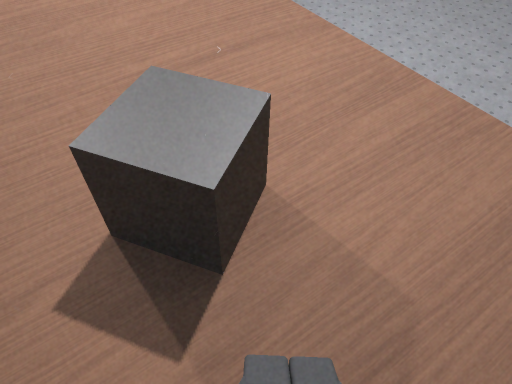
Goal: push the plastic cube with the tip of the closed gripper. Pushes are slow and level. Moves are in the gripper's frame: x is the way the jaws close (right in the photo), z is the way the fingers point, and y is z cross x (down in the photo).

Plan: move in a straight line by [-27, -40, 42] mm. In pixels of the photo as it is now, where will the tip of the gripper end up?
[201, 183]

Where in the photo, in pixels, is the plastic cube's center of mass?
[186, 168]

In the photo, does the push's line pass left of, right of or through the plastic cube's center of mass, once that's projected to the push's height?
Through it

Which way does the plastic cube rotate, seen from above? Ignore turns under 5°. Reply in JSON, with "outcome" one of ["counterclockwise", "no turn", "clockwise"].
{"outcome": "no turn"}
